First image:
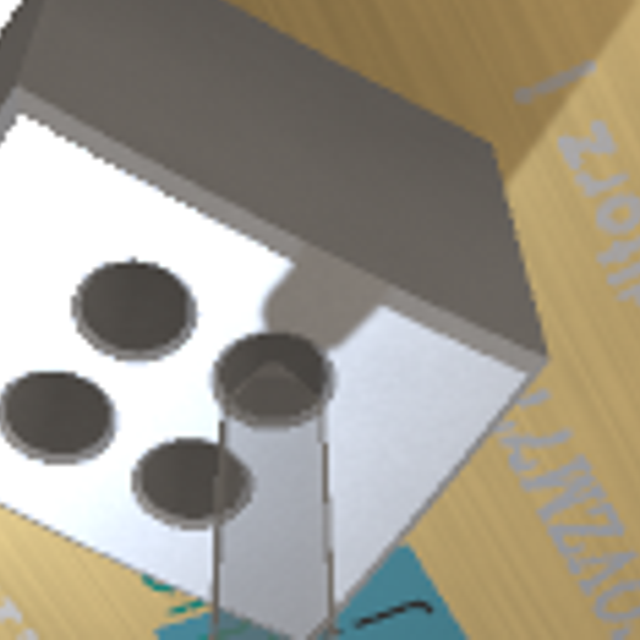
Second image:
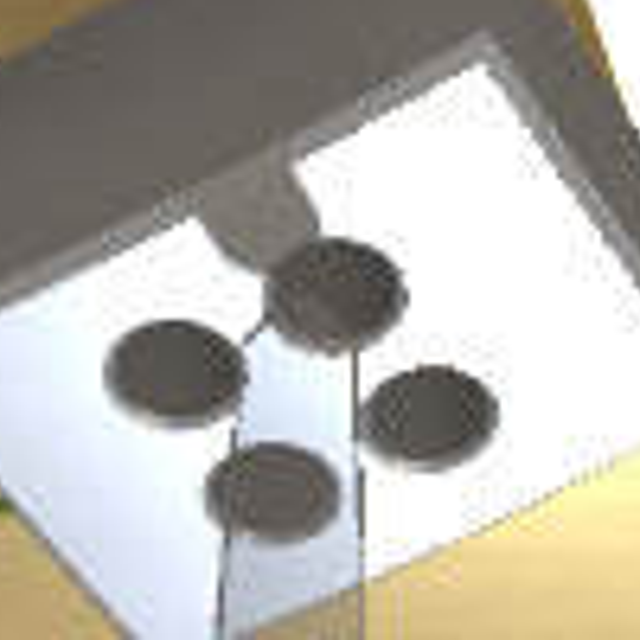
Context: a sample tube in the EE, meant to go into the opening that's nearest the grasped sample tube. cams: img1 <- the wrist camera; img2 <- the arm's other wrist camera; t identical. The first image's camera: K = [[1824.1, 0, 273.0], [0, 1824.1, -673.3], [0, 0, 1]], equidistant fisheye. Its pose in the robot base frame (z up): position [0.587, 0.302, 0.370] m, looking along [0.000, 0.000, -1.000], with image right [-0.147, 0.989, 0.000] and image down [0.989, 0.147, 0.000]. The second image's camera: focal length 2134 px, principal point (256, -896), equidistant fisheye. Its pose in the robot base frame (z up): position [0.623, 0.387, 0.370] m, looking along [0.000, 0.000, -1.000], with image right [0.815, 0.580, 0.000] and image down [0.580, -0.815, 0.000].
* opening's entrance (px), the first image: (273, 381)
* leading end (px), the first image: (272, 373)
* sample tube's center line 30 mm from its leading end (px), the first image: (273, 566)
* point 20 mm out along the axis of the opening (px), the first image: (273, 508)
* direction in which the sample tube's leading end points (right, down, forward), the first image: [0.00, 0.04, 1.00]
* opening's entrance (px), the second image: (334, 298)
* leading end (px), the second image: (301, 306)
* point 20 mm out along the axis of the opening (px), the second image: (344, 444)
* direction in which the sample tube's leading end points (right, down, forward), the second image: [0.03, 0.02, 1.00]
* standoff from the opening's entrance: 3 mm
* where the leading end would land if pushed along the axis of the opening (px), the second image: (300, 284)
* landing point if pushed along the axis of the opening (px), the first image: (272, 354)
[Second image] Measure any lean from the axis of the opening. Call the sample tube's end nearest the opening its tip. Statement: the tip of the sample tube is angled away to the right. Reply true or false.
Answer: true
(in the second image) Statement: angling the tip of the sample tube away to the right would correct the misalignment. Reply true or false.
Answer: false
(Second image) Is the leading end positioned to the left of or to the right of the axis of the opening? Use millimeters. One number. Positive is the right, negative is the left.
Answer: -3
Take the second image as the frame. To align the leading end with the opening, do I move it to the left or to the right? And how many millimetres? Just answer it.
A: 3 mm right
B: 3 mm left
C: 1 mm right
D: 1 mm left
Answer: A
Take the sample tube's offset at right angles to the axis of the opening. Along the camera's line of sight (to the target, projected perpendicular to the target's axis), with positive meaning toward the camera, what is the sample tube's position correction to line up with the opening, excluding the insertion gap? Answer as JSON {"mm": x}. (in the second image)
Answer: {"mm": -1}
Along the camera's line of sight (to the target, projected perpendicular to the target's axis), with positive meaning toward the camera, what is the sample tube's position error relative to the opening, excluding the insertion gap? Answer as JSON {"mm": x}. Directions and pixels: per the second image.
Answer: {"mm": 1}
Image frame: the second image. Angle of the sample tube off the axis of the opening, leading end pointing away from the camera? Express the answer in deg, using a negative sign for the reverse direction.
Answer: 1
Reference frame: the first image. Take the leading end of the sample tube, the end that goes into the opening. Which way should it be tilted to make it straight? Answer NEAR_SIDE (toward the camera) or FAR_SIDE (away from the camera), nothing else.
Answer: NEAR_SIDE
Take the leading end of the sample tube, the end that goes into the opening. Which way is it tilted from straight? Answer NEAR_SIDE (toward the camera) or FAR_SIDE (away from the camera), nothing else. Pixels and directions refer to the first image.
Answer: FAR_SIDE
